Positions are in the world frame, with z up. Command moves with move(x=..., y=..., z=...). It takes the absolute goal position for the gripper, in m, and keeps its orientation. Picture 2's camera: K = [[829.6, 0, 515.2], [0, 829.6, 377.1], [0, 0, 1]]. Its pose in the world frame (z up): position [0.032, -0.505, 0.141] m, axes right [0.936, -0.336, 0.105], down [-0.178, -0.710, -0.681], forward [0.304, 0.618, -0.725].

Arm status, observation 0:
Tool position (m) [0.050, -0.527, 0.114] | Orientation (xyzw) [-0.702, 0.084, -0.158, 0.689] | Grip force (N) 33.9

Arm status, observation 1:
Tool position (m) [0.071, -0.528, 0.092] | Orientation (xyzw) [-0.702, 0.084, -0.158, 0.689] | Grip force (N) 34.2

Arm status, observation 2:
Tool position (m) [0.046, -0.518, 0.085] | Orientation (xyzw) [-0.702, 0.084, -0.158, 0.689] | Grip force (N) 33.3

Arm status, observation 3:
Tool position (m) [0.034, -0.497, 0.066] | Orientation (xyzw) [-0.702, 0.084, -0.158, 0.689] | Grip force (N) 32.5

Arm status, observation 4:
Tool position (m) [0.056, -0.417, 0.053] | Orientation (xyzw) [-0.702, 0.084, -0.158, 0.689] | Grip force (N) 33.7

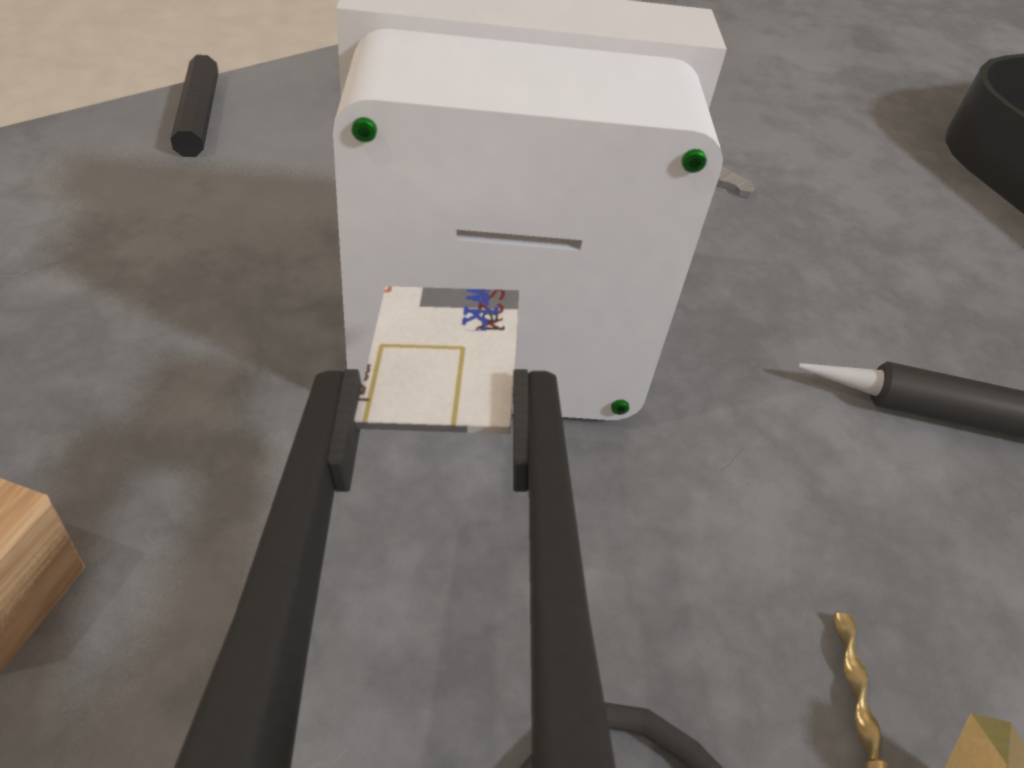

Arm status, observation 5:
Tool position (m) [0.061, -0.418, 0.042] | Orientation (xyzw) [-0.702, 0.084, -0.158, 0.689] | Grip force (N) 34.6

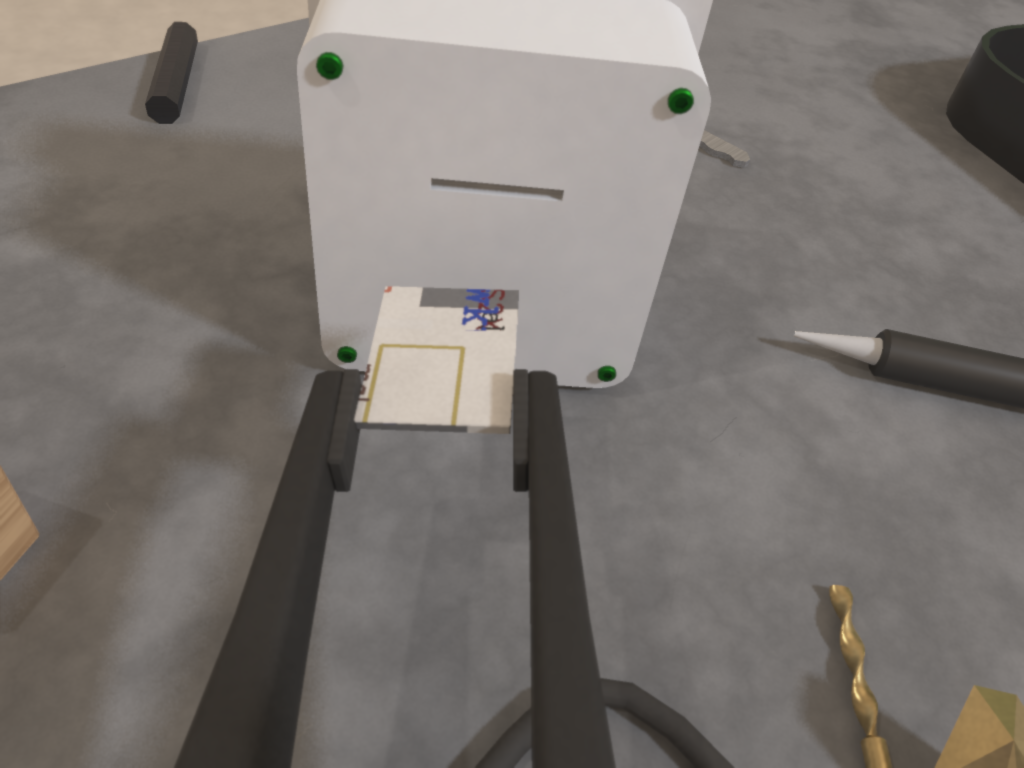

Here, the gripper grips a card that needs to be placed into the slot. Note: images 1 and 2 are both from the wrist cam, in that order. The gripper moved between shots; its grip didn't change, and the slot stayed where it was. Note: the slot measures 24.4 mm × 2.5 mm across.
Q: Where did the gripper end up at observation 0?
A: [0.050, -0.527, 0.114]

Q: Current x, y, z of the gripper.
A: [0.061, -0.418, 0.042]
